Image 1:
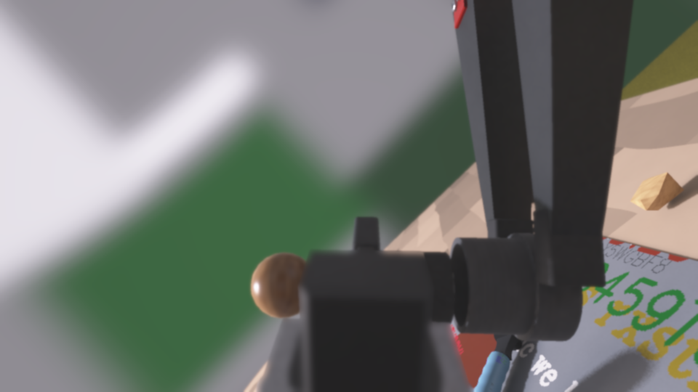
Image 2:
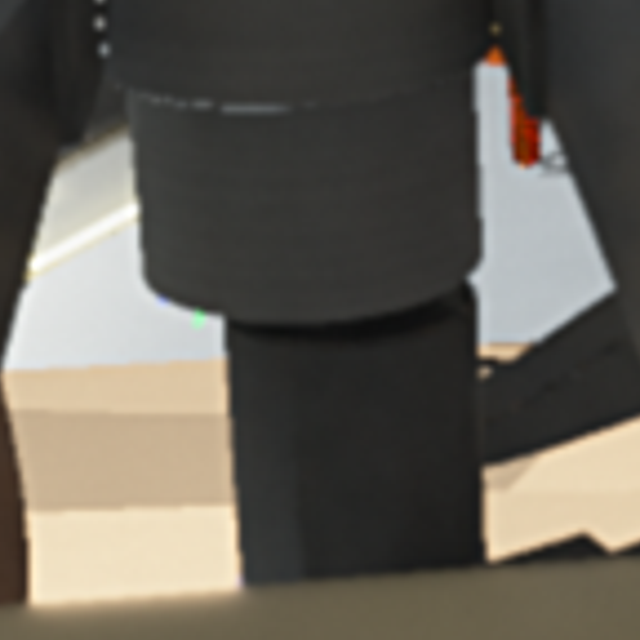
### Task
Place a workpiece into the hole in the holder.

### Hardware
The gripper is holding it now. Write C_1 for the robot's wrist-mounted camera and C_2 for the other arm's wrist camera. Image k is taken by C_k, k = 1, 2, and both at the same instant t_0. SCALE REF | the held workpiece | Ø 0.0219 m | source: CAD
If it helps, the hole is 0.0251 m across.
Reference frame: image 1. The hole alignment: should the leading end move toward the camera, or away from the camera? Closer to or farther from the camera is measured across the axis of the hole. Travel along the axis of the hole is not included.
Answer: away
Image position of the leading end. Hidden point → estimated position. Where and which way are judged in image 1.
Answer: [447, 288]
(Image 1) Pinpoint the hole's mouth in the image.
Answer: [458, 284]
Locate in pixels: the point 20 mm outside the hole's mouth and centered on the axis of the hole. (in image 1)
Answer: [393, 282]
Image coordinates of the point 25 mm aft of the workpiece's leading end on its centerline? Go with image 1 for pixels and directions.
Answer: [364, 286]
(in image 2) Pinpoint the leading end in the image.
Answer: [349, 294]
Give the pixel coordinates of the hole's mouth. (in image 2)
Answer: [313, 257]
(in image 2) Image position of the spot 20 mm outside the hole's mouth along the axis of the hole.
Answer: [326, 477]
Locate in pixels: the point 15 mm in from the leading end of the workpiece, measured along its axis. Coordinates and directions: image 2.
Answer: [358, 457]
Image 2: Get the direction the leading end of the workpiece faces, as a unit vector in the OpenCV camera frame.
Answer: [-0.04, -0.97, -0.22]
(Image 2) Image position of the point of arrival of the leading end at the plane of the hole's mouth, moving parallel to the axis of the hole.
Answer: [347, 250]
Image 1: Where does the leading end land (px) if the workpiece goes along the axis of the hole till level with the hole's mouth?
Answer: [460, 288]
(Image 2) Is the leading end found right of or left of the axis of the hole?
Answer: right
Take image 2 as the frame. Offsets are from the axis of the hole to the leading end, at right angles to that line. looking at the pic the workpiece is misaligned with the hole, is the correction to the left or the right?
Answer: to the left
